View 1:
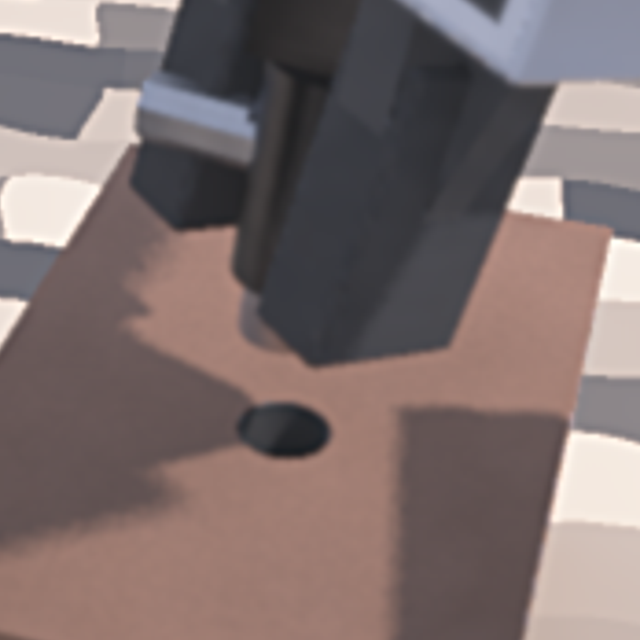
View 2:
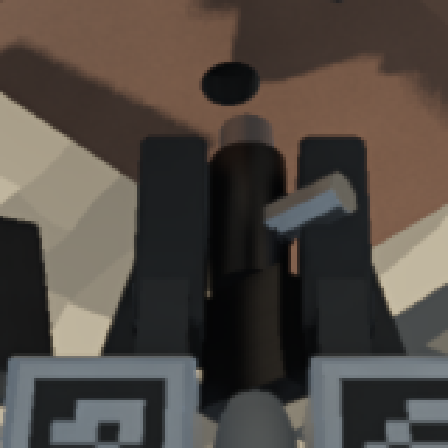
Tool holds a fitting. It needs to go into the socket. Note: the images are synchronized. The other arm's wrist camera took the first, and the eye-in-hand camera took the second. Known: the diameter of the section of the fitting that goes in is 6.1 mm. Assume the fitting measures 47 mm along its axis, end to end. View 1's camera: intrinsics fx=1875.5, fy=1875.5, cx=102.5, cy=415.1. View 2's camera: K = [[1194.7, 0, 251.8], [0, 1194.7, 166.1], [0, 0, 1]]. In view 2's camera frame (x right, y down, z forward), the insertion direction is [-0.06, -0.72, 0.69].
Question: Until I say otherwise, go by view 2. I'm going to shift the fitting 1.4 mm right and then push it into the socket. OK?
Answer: Not yet. That move goes the wrong way. Tilt the fitting's rear end 2.5° right and 5.1° to the near side, pivoting on its leading end. Move the fitting 1.4 mm left. Then push it straight in.

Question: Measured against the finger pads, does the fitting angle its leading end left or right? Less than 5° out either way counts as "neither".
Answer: neither
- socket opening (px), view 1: (284, 429)
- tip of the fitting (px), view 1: (277, 330)
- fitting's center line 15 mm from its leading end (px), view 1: (314, 148)
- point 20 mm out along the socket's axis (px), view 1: (305, 199)
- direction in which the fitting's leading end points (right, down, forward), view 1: [-0.11, 0.79, 0.61]
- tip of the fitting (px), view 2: (246, 130)
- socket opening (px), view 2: (230, 84)
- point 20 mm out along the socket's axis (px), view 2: (240, 210)
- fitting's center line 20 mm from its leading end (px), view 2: (250, 279)
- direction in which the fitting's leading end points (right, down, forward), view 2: [-0.02, -0.78, 0.62]
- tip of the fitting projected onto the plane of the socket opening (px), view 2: (242, 81)
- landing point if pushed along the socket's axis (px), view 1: (269, 421)

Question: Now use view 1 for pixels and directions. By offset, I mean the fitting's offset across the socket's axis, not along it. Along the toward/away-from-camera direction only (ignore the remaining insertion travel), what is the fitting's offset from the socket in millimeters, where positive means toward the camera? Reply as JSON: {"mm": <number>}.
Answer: {"mm": -0.9}

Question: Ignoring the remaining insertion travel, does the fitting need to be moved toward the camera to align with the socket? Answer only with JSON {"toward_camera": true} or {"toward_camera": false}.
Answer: {"toward_camera": true}
